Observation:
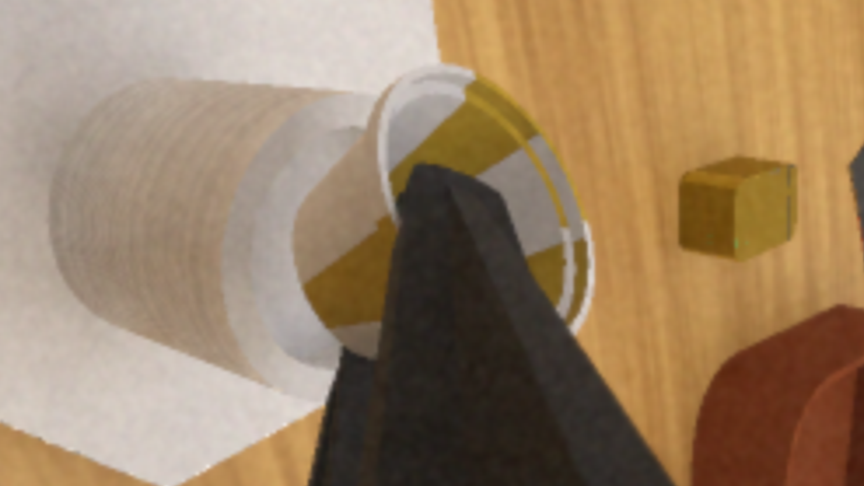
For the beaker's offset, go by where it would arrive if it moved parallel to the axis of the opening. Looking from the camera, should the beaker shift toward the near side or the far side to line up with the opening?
Far side
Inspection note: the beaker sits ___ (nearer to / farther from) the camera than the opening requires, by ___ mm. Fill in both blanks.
Nearer to, 7.6 mm
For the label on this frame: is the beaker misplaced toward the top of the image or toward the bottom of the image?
Bottom
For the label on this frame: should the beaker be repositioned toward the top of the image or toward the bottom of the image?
Top
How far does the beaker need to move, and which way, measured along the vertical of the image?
1.7 mm toward the top
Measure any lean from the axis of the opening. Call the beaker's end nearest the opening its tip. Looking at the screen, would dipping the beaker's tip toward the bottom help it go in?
No
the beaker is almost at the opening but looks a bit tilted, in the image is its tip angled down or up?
its tip is angled down.
